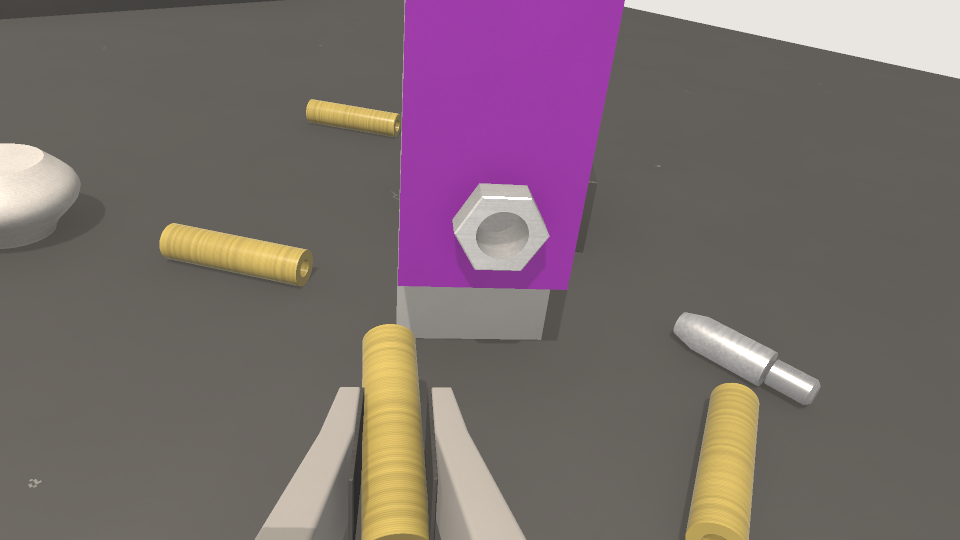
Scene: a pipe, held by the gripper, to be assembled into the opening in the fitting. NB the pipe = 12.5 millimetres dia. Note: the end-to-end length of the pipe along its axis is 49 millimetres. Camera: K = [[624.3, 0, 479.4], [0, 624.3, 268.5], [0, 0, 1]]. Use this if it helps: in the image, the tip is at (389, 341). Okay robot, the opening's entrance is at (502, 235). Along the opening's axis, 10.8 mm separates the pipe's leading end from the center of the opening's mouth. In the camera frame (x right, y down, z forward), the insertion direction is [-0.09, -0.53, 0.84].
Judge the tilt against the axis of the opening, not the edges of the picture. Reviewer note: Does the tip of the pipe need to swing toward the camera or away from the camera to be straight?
The tip needs to swing 10° away from the camera.
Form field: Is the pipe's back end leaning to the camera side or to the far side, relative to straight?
The back end leans 10° to the far side.
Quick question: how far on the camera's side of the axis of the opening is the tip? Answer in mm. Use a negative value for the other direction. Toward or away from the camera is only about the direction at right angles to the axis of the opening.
-20.2
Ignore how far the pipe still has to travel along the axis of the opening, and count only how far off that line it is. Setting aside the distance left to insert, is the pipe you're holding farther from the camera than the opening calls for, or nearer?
Farther
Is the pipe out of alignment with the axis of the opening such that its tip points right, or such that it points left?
left
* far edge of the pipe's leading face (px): (392, 358)
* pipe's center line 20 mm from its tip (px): (391, 412)
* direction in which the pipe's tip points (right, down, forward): [-0.13, -0.67, 0.73]
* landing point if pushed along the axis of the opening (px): (390, 314)
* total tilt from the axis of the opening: 10°
